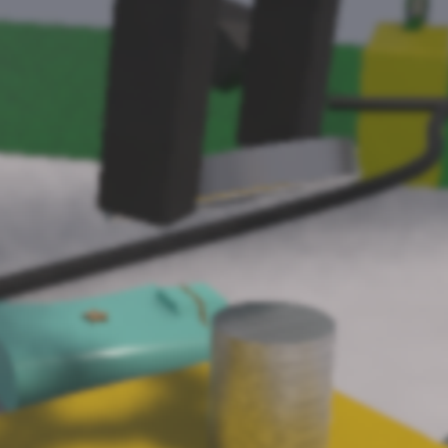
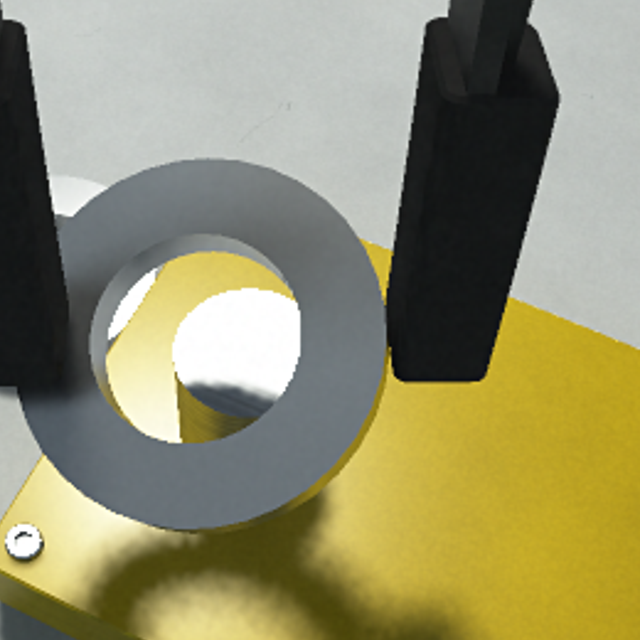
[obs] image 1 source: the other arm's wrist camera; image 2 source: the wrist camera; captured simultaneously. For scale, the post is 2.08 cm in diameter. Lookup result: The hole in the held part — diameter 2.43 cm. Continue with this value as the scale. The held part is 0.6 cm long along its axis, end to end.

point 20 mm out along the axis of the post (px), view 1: [279, 205]
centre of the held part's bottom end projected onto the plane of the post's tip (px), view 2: [208, 423]
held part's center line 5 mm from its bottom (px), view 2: [196, 339]

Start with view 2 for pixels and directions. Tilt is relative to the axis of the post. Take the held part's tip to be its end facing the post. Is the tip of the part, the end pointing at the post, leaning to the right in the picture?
Yes

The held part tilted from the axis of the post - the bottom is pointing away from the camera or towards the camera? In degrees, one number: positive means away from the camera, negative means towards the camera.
19

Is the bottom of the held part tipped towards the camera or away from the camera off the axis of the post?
away
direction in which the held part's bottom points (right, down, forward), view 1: [0.17, 0.98, 0.10]
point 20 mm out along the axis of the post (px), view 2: [251, 261]
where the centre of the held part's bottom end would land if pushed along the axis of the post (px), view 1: [228, 299]
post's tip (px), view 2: [249, 351]
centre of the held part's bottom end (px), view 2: [205, 349]
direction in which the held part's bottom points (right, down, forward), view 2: [0.17, 0.21, 0.96]
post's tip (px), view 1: [273, 321]
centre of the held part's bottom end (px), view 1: [231, 200]

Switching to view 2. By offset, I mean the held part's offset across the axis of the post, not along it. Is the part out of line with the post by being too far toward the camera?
Yes
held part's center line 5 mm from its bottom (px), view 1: [226, 171]
